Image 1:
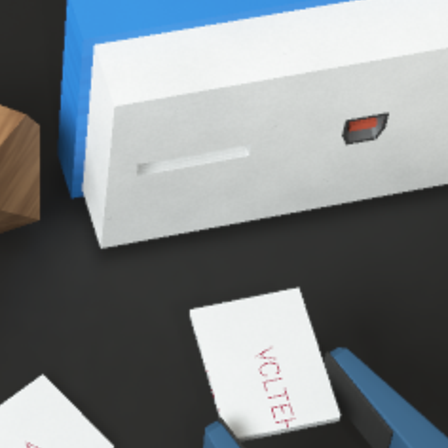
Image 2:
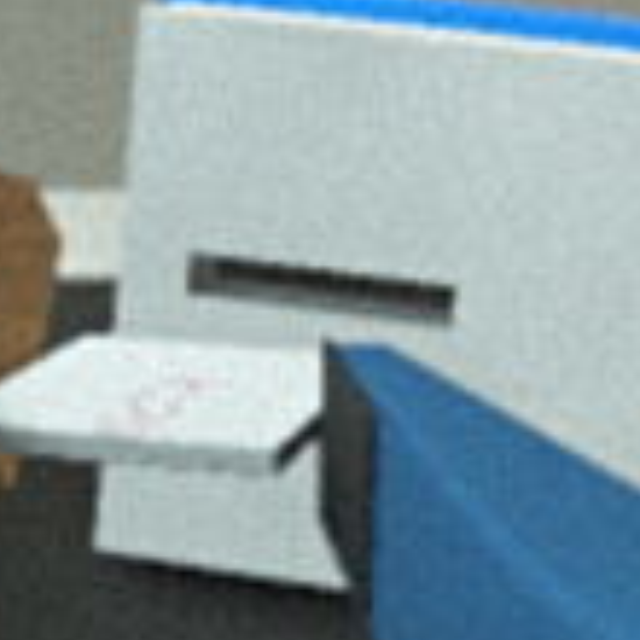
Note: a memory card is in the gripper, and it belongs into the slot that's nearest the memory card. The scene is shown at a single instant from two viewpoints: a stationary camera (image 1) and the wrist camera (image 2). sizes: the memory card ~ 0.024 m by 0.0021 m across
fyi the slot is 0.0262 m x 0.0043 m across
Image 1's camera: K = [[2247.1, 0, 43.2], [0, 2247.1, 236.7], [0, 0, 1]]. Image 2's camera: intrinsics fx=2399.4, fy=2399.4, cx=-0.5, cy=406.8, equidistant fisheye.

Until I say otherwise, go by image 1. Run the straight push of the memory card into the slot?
No. Twist the memory card 4 deg clockwise, as seen from its back end. Then guide it straight in.
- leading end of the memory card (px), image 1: [244, 300]
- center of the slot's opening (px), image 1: [193, 160]
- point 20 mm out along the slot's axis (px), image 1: [219, 232]
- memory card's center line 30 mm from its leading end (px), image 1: [281, 422]
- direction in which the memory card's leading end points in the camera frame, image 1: [-0.21, -0.82, 0.53]
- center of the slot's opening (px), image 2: [319, 290]
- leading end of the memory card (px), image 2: [228, 359]
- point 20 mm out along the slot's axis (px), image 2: [274, 321]
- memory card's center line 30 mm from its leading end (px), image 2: [114, 440]
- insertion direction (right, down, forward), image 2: [0.32, -0.18, 0.93]
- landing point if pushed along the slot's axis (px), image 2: [322, 293]
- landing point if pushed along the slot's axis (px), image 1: [195, 160]
